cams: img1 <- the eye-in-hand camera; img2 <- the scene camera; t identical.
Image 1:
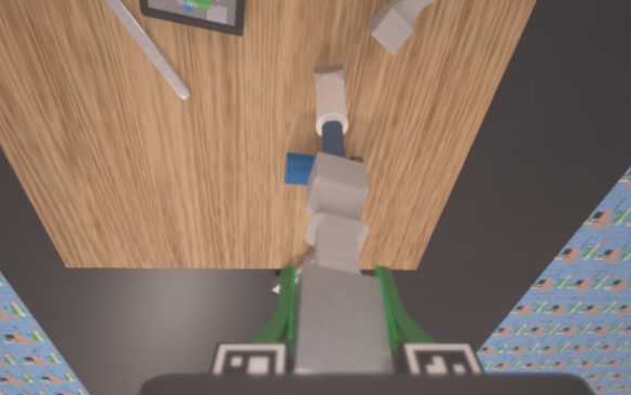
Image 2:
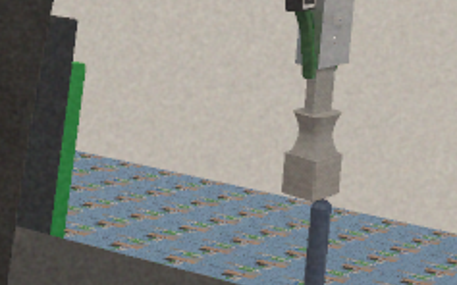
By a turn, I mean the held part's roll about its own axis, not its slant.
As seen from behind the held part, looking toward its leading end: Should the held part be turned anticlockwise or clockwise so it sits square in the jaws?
Anticlockwise
